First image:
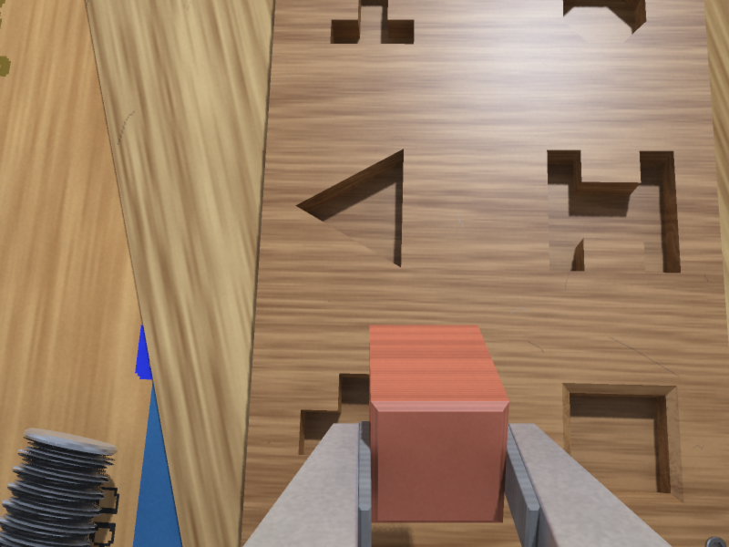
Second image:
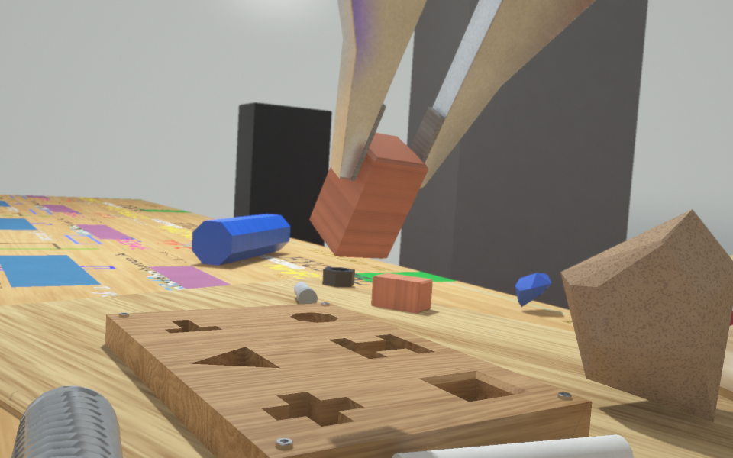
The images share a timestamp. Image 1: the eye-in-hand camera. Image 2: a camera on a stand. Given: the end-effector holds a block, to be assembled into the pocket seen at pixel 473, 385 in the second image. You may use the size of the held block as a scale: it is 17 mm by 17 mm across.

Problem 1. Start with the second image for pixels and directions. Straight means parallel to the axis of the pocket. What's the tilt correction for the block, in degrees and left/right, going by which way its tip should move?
20° right

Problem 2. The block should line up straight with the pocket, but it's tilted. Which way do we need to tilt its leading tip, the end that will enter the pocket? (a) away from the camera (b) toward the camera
b

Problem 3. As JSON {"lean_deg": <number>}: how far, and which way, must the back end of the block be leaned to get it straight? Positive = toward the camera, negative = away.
{"lean_deg": -21}

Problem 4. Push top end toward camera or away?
away

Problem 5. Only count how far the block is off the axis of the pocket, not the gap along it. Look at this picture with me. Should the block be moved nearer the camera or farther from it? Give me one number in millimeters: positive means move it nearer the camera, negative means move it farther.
-18.4 mm

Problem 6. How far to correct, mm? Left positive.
-39.1 mm

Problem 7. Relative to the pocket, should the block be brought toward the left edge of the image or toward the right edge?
It should be brought toward the right edge.
